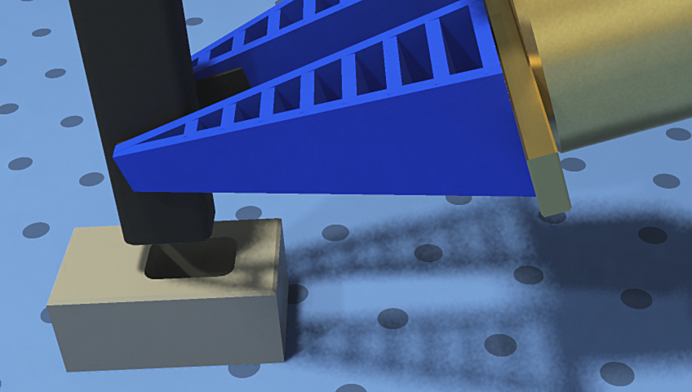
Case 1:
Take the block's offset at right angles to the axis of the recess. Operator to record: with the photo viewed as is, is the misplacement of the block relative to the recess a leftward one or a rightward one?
Leftward

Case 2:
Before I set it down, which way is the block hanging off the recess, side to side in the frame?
Left

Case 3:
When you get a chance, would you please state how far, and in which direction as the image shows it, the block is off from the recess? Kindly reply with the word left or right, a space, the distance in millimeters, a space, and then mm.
left 4.0 mm

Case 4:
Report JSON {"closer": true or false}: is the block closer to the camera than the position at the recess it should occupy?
{"closer": false}

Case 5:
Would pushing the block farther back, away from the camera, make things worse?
Yes
